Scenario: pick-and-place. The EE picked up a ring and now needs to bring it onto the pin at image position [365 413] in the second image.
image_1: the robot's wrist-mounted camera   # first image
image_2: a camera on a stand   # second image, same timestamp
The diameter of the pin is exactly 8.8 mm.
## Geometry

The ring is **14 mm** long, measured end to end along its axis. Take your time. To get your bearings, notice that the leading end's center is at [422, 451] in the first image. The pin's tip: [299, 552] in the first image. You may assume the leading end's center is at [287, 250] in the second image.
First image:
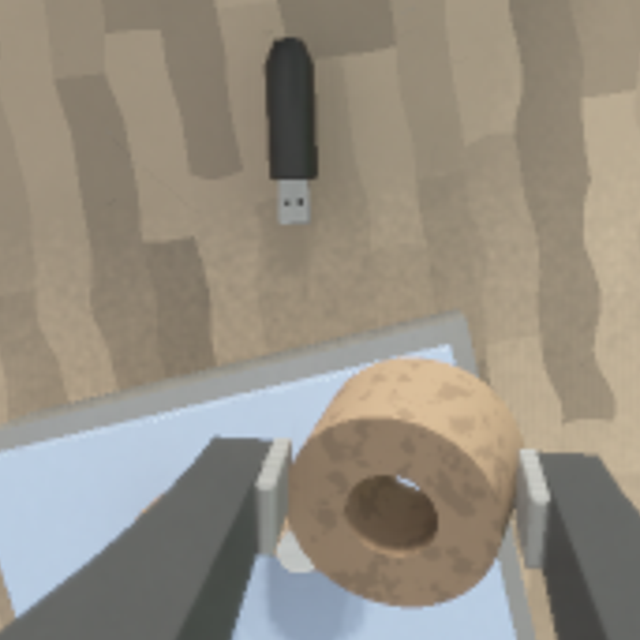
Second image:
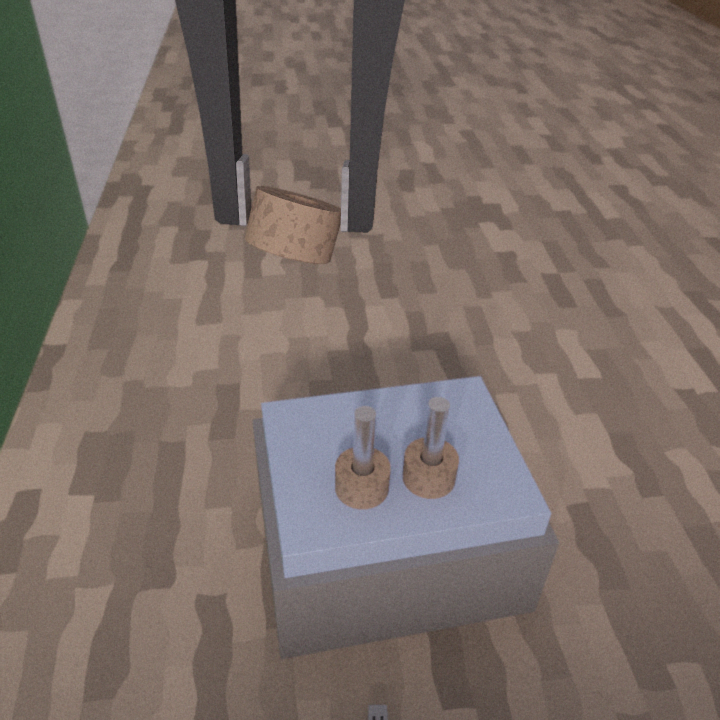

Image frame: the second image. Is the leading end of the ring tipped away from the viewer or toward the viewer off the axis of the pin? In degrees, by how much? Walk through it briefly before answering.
If it were straight, the ring would be seen about 59° from end-on
It's seen about 80° from end-on
Its back end leans 80 - 59 = 21° away from the viewer, so its leading end points toward the viewer
So: 21° toward
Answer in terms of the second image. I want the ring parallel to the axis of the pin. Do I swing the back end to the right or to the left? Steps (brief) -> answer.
Leading end at [287, 250]
10 mm back along its center line: [296, 214]
If it were straight, that would be at [286, 216]
The difference has a component of 9.8 px to the right
At about 3.79 px/mm, that's 9.8 / 3.79 = 2.6 mm
Its back end leans asin(2.6 / 10) = 15° that way, so its leading end points to the left
So: Left
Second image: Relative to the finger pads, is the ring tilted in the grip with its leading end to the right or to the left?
Left
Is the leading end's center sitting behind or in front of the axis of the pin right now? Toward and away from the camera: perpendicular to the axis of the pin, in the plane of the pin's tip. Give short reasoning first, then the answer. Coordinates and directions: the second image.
The second image: leading end at [287, 250], pin at [365, 413]
The first image: leading end at [422, 451], pin at [299, 552]
Let g be the gap along the axis, d the offset away from the second image's camera, and s the offset to the right in the second image
s ≈ -25.2 mm
In the second image it looks 43.3 mm out along the axis: 0.71 g + 0.7 d + 0.05 s = 43.3
In the first image it looks -16.0 mm out along the axis: 0.25 g + 0.88 d + 0.41 s = -16.0
Solving: g = 96.0 mm, d = -33.7 mm
So: In front
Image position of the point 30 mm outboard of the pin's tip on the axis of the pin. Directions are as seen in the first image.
[283, 591]
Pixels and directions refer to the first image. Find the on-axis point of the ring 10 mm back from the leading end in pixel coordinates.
[400, 496]
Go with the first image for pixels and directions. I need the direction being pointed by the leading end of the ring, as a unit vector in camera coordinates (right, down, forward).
[0.27, -0.56, 0.78]
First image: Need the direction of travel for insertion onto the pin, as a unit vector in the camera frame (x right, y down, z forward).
[0.04, -0.23, 0.97]
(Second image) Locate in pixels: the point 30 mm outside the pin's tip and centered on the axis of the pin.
[367, 355]
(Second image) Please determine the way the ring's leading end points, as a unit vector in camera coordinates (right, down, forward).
[-0.27, 0.91, 0.30]
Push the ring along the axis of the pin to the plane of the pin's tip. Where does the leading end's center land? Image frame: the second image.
[298, 478]
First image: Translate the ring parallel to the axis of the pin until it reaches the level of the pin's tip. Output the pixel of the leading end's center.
[419, 376]
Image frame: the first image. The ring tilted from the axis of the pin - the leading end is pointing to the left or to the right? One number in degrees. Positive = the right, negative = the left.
14
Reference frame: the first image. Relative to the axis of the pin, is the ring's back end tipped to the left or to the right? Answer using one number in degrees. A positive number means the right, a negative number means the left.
-14
